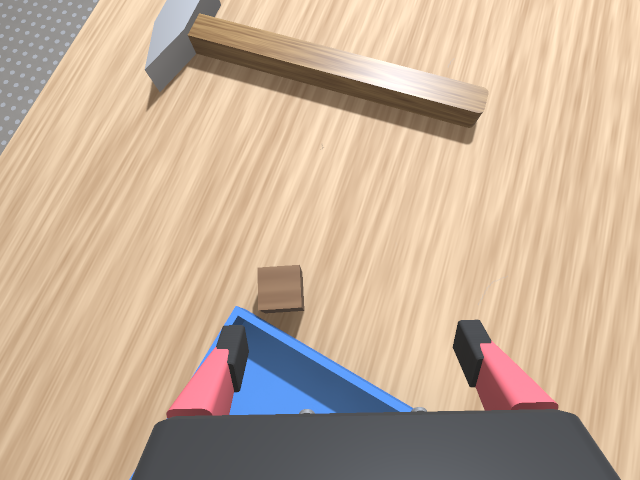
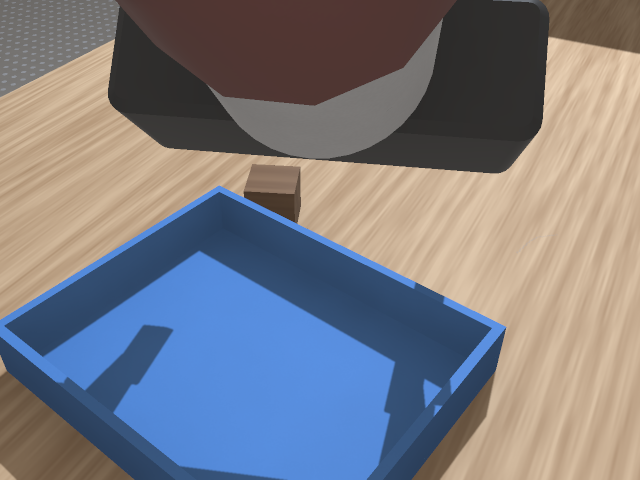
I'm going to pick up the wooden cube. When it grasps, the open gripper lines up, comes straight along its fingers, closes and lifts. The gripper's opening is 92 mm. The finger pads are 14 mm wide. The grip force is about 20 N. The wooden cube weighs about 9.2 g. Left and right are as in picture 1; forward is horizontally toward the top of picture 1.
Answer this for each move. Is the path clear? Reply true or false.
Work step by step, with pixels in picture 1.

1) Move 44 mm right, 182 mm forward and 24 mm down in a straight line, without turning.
Path of the gripper's tip: (350, 336) to (409, 43)
Height above the table: 66 mm to 42 mm
Nothing is in the way.
Answer: true
